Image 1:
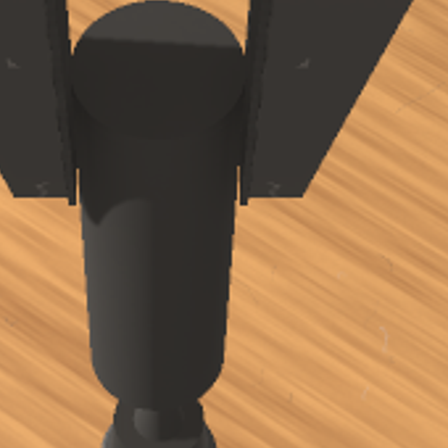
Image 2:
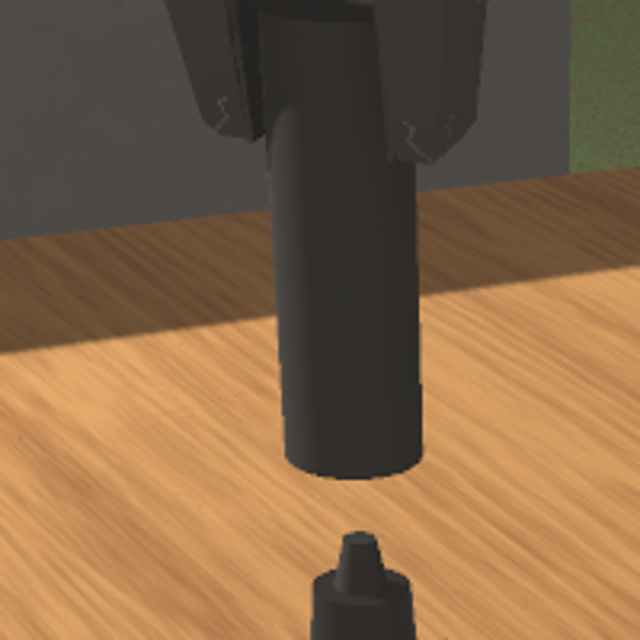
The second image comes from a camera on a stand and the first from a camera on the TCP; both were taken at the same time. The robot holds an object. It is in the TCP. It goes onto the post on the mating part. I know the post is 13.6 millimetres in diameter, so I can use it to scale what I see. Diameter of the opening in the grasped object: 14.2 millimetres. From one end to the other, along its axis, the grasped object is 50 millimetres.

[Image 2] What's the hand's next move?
It's lined up and straight, so guide it straight on.
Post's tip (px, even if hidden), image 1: [159, 395]
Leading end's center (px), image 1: [157, 353]
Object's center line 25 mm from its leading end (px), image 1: [157, 231]
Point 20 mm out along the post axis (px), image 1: [159, 309]
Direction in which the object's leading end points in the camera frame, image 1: [0.00, 0.38, 0.92]
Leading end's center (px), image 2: [354, 456]
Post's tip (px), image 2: [359, 537]
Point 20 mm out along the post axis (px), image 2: [352, 376]
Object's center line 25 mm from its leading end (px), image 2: [345, 243]
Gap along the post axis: 10.3 mm
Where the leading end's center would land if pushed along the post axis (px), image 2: [358, 537]
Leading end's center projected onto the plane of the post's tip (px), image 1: [157, 395]
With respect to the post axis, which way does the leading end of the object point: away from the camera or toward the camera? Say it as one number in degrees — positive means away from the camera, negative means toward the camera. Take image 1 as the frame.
0
